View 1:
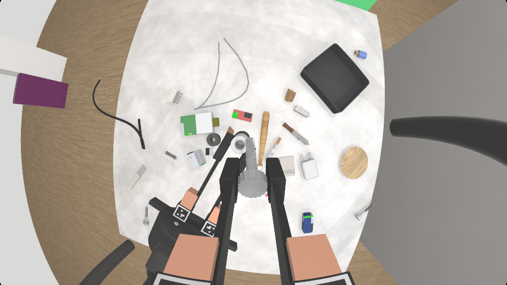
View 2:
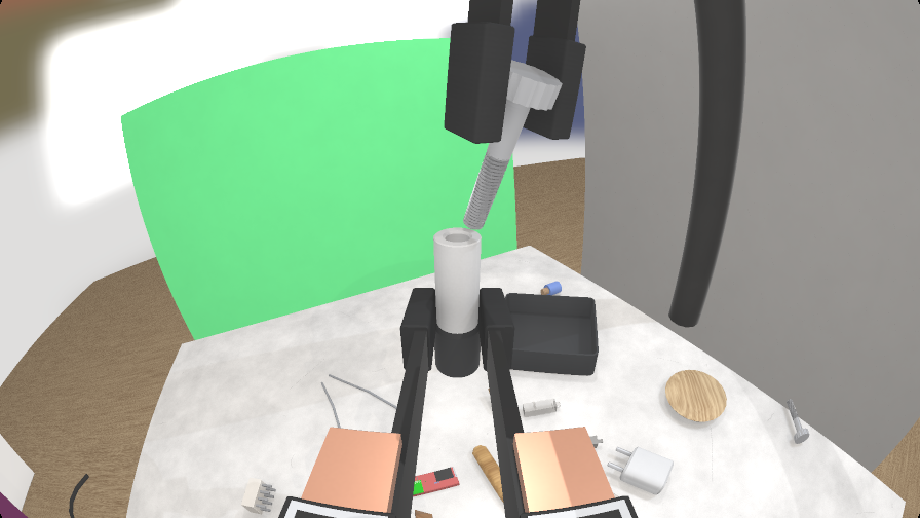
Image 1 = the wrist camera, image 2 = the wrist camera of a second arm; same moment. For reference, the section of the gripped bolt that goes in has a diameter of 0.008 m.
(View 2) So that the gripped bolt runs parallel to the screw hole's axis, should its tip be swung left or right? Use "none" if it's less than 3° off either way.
Right
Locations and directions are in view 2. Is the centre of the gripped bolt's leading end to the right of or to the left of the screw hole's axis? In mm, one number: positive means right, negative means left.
6
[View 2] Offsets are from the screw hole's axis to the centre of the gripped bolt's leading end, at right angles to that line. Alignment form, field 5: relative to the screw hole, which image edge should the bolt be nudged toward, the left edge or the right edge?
Left edge
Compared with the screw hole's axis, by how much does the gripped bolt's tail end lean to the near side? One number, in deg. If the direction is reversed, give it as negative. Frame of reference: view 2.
21
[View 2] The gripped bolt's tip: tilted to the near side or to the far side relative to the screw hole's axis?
Far side
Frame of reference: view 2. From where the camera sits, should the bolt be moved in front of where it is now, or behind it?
in front
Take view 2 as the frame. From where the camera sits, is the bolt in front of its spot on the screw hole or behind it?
behind
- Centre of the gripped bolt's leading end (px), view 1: [250, 140]
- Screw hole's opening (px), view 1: [239, 145]
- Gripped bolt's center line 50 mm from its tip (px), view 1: [252, 179]
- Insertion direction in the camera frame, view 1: [-0.03, -0.11, 0.99]
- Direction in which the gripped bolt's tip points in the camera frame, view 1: [-0.05, -0.52, 0.85]
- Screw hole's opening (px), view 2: [457, 236]
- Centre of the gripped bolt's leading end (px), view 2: [473, 222]
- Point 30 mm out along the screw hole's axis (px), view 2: [457, 147]
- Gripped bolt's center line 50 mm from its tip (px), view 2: [520, 94]
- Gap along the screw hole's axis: 2 mm
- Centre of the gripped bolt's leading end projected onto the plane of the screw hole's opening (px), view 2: [473, 227]
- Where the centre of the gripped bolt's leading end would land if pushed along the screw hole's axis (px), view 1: [250, 140]
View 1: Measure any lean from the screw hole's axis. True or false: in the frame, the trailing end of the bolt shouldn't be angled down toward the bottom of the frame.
True
